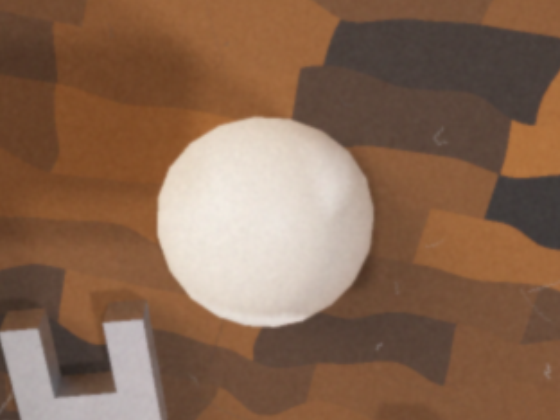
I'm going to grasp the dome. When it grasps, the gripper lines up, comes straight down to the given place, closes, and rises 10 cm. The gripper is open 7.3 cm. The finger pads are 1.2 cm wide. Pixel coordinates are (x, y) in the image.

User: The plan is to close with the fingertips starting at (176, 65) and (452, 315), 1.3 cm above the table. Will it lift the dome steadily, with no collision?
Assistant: No
